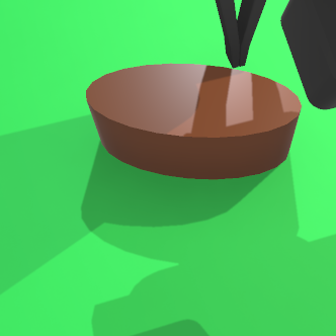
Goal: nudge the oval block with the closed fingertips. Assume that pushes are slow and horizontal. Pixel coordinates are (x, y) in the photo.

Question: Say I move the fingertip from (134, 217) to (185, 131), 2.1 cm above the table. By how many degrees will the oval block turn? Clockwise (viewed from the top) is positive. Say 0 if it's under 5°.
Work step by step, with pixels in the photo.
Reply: In the photo, it goes mostly up.
The center of mass is at (192, 122).
The push's line passes through the center of mass.
Pushing up, through the center of mass, slides it with almost no turn.
Answer: 0
